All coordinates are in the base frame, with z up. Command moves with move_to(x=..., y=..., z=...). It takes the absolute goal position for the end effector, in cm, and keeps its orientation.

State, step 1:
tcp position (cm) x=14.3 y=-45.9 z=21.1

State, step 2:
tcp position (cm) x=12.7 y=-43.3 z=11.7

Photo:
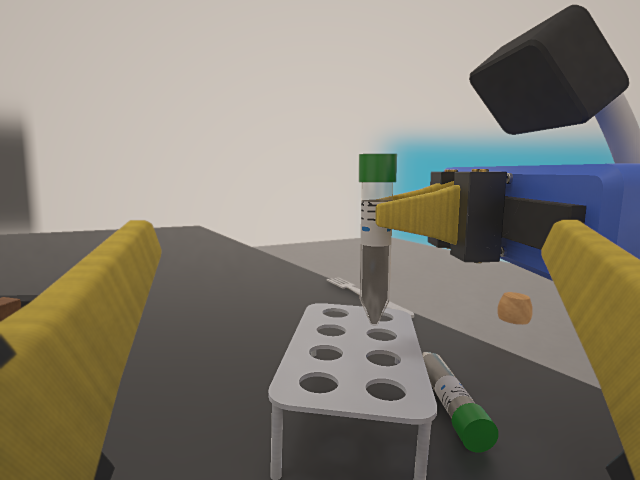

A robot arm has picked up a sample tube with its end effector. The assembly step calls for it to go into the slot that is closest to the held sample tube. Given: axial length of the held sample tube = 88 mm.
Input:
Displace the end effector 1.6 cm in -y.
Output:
move_to(x=12.7, y=-44.9, z=11.7)
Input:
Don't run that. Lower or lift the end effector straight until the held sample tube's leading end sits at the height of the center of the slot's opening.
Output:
move_to(x=12.7, y=-43.3, z=9.8)
